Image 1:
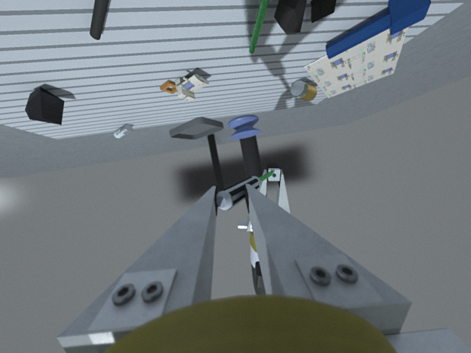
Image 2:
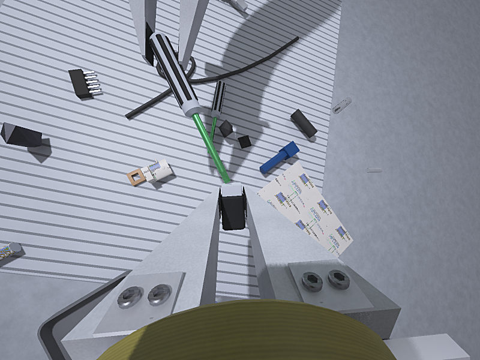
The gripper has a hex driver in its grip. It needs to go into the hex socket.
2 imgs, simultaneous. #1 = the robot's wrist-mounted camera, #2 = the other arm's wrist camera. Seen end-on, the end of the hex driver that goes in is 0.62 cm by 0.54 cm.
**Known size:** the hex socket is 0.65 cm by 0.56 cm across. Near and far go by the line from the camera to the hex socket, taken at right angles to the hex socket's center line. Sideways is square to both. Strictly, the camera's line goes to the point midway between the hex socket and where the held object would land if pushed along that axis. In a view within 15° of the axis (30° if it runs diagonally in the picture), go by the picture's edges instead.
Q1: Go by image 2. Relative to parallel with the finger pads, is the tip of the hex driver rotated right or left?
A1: right
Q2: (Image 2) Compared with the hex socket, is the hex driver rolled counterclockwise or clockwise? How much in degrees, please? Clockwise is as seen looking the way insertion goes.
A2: Hard to tell from this view: somewhere between 40° clockwise and 18° counterclockwise. I'd look again from closer, or from another side.
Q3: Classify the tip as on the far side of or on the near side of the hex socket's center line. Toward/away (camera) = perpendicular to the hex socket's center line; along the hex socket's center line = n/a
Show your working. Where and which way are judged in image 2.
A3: Image 2: tip at [227, 182], hex socket at [231, 184]
Image 1: tip at [272, 172], hex socket at [274, 175]
Let g be the gap along the axis, d the offset away from image 2's camera, and s the offset to the right in image 2
s ≈ -3.1 mm
In image 2 it looks 1.8 mm out along the axis: 0.99 g + 0.15 d = 1.8
In image 1 it looks -4.6 mm out along the axis: 0.31 g - 0.88 d + 0.37 s = -4.6
Solving: g = 1.2 mm, d = 4.3 mm
Answer: far side
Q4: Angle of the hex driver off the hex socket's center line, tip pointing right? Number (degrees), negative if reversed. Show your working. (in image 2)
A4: Tip at [227, 182]
50 mm back along its center line: [202, 130]
If it were straight, that would be at [224, 124]
The difference has a component of 22.7 px left
At about 1.17 px/mm, that's 22.7 / 1.17 = 19.4 mm
Its back end leans asin(19.4 / 50) = 23° that way, so its tip points right
Answer: +23
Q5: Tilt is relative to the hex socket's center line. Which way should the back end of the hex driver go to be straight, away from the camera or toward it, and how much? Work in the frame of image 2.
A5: Toward the camera, 6 degrees.
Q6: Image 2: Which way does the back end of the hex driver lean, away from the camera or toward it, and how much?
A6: Away from the camera, 6 degrees.
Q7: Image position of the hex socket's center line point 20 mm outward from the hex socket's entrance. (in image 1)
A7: [276, 179]
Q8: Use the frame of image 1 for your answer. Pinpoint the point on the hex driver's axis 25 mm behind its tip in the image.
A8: [266, 175]
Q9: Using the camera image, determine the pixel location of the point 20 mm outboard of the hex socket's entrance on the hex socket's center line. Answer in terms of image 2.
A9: [230, 160]
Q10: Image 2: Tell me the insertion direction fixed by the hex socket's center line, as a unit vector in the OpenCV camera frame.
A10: [0.05, 0.99, 0.13]
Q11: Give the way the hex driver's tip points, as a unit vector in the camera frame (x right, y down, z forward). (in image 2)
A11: [0.44, 0.90, 0.05]
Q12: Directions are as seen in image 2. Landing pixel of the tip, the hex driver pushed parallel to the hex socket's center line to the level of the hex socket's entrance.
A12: [227, 183]
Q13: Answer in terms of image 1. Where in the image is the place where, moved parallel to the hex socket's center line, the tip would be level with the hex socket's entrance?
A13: [272, 172]
